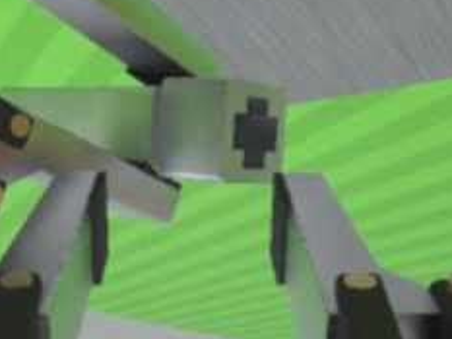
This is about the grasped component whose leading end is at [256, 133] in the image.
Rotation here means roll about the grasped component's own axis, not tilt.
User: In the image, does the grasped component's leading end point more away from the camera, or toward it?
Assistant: Toward
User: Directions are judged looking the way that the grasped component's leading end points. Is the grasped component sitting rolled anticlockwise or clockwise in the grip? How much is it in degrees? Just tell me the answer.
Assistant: Clockwise, 20°
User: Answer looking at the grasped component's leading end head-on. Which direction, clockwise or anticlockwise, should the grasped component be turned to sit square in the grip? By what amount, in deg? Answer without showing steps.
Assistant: Clockwise, 20°
